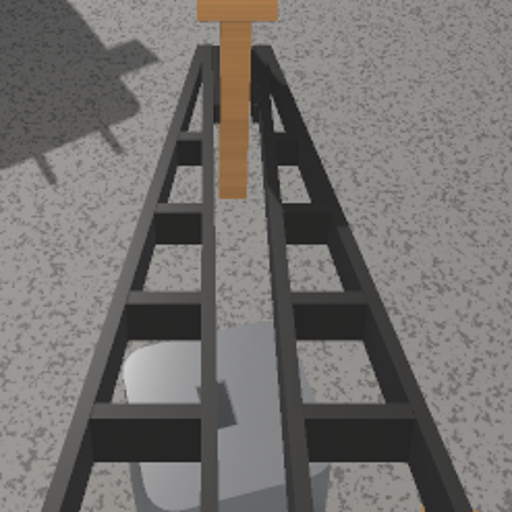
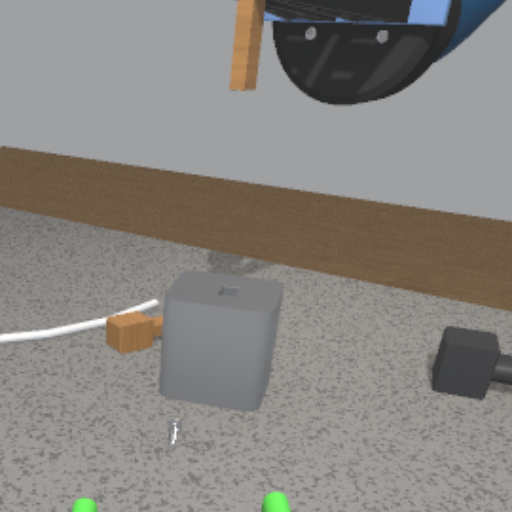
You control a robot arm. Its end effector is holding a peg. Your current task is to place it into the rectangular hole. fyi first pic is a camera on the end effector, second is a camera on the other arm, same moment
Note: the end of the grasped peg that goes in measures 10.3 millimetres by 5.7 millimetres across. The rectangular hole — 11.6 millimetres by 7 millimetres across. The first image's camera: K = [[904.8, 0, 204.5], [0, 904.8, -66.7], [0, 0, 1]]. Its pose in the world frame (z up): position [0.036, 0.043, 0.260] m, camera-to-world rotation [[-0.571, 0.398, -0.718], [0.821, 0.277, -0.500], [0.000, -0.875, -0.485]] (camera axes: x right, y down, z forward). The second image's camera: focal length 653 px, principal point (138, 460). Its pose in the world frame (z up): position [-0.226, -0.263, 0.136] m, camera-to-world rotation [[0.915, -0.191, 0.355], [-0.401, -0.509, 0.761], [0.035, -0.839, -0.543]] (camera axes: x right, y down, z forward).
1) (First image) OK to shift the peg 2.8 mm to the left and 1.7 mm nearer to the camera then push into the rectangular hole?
Not yet. Roll the peg 14 deg anticlockwise, as seen from its upper end. Then make that move, and guide it straight in.

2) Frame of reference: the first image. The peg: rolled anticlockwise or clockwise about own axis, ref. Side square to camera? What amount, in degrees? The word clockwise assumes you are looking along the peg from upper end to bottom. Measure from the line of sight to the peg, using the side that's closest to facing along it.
2 deg anticlockwise

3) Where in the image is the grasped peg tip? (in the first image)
(232, 181)

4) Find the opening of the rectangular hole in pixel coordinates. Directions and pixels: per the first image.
(216, 404)

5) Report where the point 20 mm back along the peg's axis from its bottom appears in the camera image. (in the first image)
(233, 107)

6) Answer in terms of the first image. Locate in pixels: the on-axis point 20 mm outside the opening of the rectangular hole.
(217, 352)

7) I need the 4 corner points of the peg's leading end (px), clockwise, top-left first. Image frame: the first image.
(218, 164), (244, 164), (246, 199), (219, 199)

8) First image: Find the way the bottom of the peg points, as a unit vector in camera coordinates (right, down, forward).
[0.00, 0.87, 0.48]

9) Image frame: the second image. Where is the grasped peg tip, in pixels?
(242, 89)

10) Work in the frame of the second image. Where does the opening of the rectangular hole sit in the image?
(229, 290)

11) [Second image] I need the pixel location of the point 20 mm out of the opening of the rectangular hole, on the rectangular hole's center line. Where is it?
(234, 242)

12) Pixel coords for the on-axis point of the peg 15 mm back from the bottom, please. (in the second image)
(247, 39)

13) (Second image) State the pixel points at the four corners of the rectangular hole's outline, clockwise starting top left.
(223, 285), (239, 287), (234, 296), (218, 293)

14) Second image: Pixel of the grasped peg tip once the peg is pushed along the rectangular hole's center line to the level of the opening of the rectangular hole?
(221, 290)

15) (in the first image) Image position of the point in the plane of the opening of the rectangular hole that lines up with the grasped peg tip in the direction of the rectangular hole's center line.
(227, 398)
